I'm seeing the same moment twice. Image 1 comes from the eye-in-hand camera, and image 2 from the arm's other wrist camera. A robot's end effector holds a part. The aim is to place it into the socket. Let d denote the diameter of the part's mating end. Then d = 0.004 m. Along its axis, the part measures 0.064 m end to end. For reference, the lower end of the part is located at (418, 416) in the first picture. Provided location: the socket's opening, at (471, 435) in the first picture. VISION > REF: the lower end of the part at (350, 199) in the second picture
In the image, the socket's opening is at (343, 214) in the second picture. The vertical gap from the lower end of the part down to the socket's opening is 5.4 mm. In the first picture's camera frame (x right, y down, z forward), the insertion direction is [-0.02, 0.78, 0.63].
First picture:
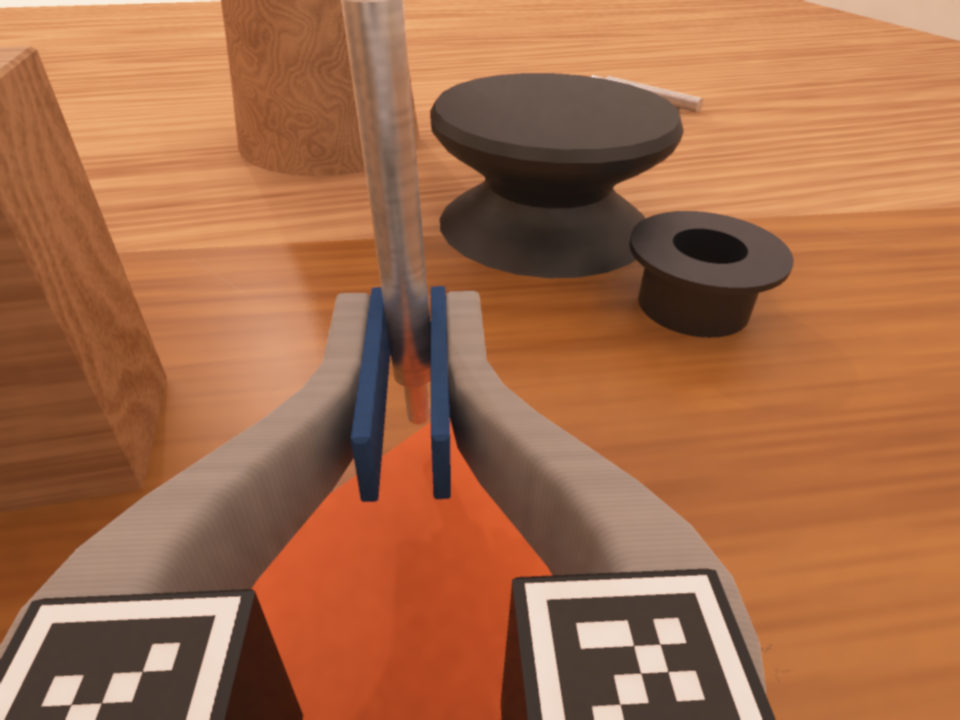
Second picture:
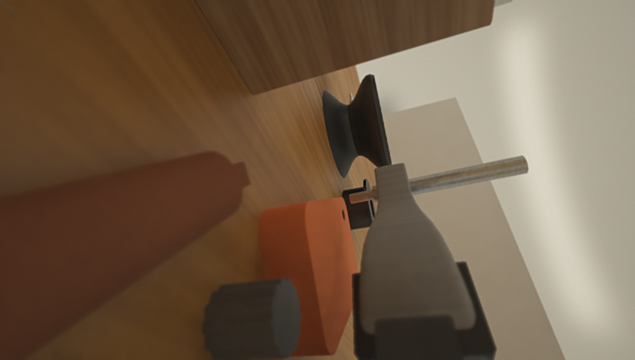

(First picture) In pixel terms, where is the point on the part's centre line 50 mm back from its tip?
(386, 124)

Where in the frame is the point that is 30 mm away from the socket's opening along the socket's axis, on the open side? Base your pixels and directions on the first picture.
(474, 295)

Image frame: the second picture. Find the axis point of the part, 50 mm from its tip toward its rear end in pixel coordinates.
(481, 172)

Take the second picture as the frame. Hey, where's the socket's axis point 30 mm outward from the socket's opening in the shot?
(413, 203)

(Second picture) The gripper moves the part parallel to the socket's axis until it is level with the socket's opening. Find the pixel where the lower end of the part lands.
(337, 201)

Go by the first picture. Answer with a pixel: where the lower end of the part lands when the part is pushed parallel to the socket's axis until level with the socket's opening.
(420, 438)

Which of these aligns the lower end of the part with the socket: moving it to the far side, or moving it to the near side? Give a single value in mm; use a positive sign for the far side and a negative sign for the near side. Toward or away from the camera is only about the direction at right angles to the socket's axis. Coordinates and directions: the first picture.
0

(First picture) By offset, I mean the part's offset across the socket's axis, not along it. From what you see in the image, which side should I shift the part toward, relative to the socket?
The right

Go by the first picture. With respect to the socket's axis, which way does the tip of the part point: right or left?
right

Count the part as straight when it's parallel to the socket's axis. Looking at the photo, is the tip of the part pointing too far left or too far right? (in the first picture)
It's pointing too far right.

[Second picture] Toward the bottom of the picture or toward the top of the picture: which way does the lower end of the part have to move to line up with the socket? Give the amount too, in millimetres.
down, 6 mm

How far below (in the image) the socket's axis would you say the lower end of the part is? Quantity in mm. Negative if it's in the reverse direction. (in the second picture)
-6

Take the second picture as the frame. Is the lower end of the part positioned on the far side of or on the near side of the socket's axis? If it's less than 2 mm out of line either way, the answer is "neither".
near side

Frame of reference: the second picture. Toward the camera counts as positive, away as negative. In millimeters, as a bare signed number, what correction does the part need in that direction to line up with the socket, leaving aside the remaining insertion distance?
-7
